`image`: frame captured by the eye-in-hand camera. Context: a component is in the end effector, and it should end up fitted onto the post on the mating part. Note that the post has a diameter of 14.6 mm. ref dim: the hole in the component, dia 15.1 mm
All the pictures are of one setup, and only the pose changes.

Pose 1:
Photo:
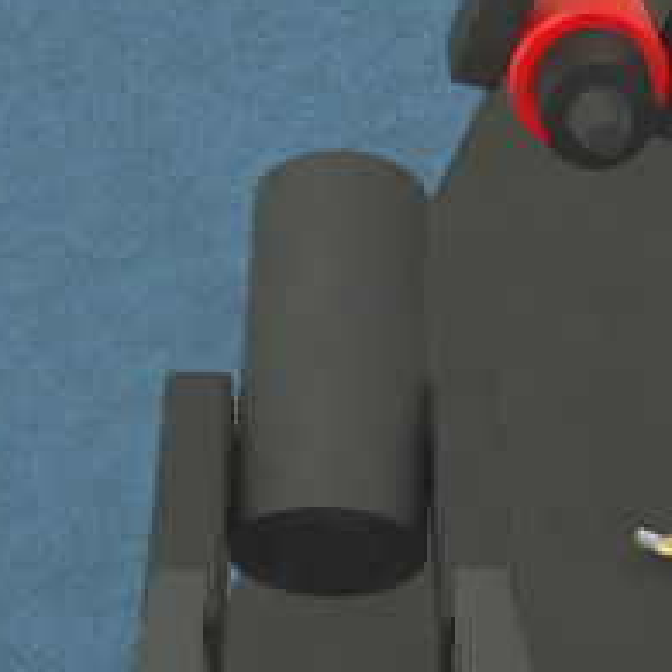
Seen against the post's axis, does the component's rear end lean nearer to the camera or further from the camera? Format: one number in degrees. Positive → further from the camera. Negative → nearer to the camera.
+26
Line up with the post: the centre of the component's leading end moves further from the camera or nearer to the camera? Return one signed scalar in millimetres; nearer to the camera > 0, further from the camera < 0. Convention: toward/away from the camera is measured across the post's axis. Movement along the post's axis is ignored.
-8
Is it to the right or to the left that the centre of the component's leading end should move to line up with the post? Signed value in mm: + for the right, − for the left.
+29
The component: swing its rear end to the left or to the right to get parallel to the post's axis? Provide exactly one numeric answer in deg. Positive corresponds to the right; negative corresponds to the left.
+7
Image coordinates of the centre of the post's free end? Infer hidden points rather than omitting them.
(607, 139)
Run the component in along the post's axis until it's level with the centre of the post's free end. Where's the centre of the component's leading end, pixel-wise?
(339, 121)
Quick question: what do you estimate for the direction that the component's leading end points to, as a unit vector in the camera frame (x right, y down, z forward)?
[0.03, -0.81, 0.59]

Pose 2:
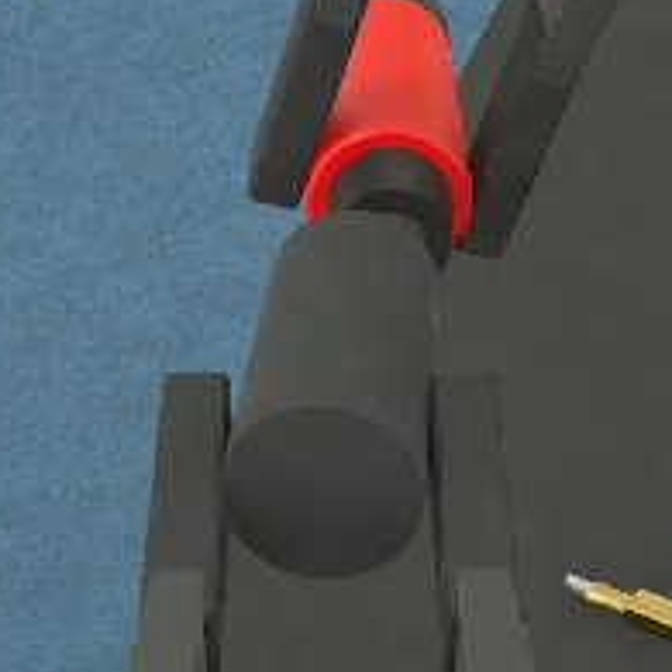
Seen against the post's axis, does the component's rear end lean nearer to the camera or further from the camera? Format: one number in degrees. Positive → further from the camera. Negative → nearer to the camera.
-2
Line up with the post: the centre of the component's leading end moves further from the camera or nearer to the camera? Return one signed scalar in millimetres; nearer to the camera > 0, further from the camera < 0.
0
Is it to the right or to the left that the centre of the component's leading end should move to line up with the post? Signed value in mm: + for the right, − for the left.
+4
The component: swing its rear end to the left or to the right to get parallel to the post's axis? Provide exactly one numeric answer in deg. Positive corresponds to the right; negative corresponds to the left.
+5
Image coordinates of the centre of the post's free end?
(394, 271)
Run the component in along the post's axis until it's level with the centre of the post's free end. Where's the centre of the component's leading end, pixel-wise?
(354, 270)
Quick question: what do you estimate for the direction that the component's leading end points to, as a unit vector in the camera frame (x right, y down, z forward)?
[0.08, -0.44, 0.90]

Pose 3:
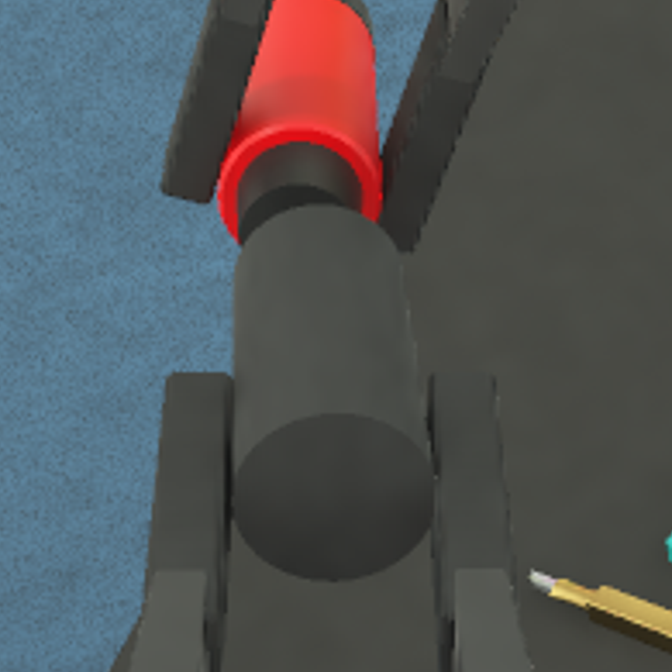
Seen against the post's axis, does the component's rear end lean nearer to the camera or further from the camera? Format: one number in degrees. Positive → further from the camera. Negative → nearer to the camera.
0
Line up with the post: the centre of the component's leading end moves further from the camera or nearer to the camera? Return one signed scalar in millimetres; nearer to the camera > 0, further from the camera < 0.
-1
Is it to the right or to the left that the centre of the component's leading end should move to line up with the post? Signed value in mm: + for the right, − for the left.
-2
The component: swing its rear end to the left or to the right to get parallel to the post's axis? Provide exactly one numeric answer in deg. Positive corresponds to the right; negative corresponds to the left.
-2
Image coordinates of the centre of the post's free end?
(297, 265)
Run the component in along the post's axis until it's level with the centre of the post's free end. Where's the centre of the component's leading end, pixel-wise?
(318, 254)
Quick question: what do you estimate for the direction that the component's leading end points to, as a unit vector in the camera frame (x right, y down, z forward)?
[-0.05, -0.47, 0.88]

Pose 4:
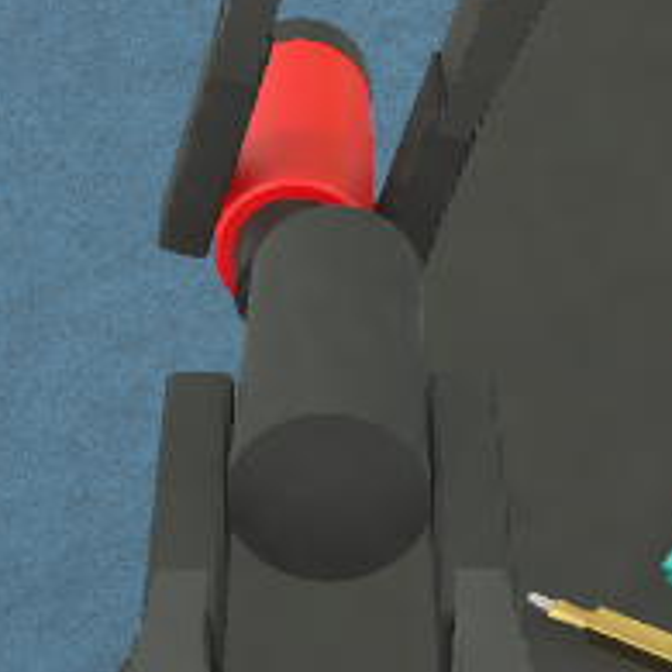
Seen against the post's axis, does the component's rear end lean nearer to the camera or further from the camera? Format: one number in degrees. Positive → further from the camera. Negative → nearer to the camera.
0
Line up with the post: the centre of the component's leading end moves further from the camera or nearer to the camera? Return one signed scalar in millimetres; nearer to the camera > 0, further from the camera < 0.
-7
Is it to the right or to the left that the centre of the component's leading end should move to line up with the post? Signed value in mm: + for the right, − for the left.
-5
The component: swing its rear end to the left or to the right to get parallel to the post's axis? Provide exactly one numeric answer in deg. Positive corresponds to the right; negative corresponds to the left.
+1
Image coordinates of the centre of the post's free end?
(292, 324)
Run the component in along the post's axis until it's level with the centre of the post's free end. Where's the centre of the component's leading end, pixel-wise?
(336, 264)
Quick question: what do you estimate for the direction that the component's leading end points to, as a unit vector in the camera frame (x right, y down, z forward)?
[0.02, -0.47, 0.88]

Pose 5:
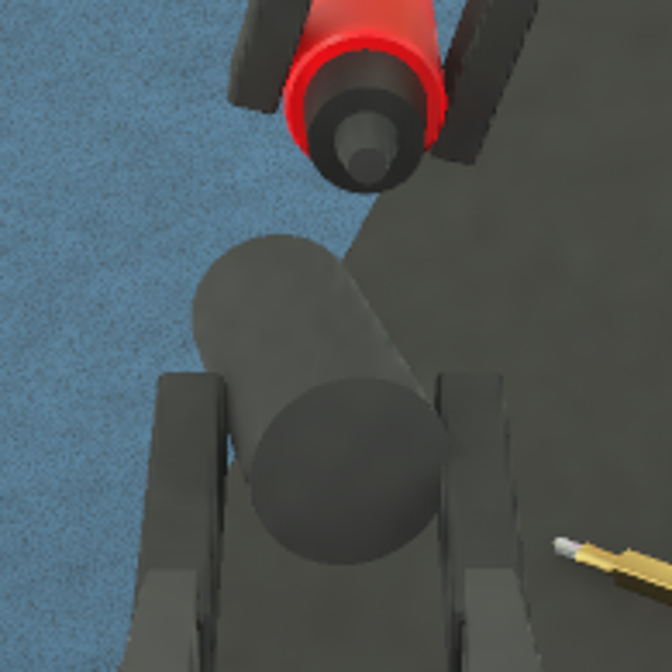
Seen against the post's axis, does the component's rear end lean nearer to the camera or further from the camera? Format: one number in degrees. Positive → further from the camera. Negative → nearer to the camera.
-9
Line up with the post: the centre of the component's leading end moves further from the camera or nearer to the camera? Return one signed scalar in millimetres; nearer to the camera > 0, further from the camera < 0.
+11
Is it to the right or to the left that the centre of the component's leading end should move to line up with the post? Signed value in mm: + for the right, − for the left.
+10
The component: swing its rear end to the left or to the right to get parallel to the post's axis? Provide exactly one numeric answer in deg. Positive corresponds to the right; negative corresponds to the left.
-11
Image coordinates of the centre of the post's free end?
(367, 165)
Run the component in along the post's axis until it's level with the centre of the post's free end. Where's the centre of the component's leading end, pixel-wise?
(277, 251)
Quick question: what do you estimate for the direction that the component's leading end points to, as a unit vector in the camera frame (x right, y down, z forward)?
[-0.21, -0.31, 0.93]

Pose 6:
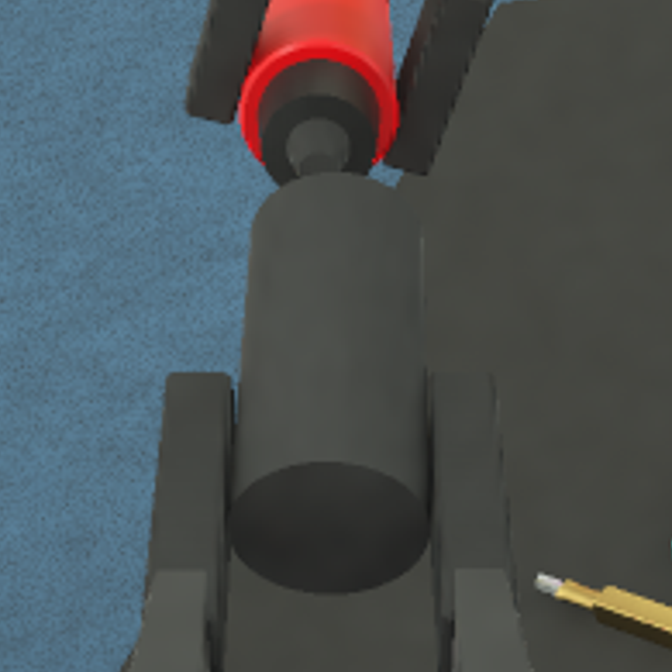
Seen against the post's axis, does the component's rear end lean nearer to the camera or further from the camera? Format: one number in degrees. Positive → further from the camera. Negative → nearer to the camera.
+15
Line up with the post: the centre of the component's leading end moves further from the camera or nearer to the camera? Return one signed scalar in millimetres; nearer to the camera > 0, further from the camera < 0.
0
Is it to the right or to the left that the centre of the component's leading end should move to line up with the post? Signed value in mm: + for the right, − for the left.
-2
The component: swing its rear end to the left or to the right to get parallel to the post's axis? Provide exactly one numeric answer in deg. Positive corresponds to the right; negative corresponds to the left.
+1
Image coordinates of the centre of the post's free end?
(318, 170)
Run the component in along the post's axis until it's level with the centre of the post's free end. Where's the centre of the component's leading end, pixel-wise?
(336, 170)
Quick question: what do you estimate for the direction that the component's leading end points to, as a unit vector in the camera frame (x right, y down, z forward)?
[0.02, -0.65, 0.76]

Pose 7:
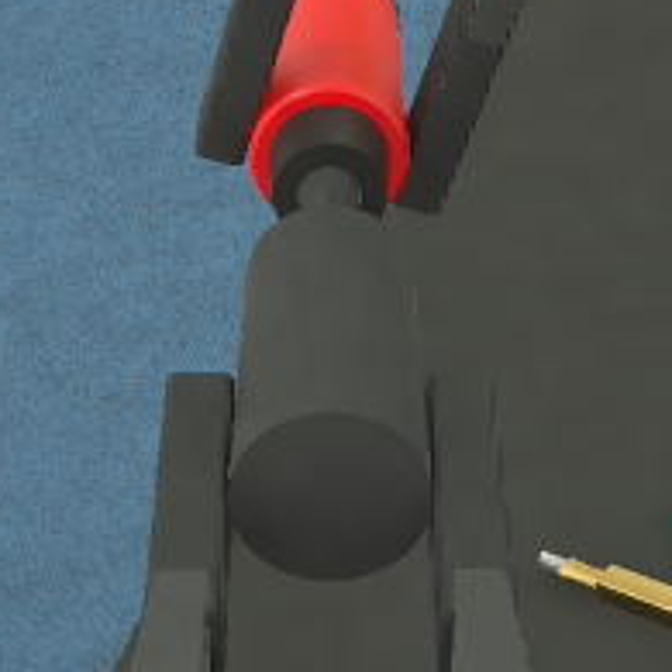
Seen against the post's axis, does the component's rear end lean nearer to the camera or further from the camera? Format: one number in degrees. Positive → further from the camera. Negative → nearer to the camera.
0
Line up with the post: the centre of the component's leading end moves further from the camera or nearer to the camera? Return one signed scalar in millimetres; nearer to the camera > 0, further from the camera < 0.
0
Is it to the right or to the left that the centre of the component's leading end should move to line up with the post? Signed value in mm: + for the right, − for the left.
0
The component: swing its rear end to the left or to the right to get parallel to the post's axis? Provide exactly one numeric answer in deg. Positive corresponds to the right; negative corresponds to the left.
0
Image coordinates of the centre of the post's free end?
(329, 221)
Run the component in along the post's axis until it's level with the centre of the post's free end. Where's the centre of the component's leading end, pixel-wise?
(329, 221)
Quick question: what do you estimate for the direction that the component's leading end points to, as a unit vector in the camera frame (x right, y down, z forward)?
[-0.01, -0.46, 0.89]

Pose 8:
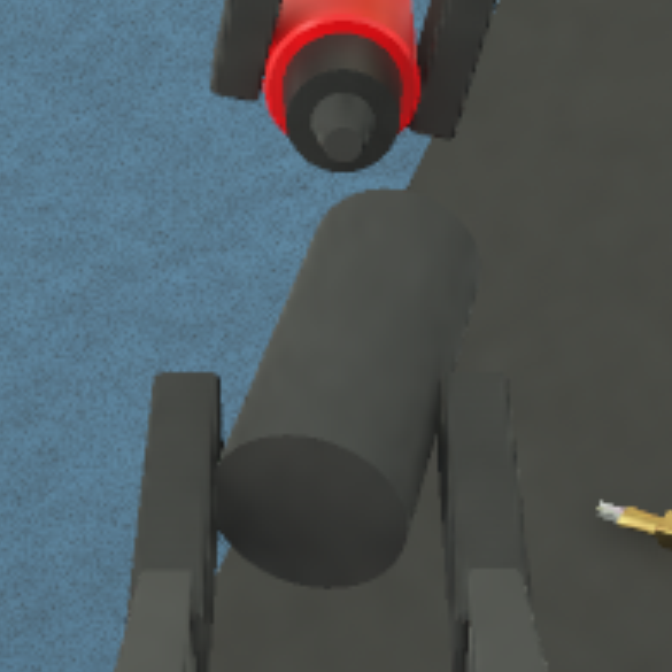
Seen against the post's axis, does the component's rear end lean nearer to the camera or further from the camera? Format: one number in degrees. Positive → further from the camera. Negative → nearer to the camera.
+6
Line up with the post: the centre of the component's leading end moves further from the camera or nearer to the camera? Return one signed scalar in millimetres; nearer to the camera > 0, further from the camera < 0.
+3
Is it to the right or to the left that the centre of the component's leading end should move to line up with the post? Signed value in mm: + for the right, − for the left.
-5
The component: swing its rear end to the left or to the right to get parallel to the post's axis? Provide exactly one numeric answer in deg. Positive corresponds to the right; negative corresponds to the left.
+14
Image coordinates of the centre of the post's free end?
(343, 145)
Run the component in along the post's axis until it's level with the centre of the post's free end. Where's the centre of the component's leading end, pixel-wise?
(390, 164)
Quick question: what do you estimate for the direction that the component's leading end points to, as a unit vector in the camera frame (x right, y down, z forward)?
[0.22, -0.56, 0.80]
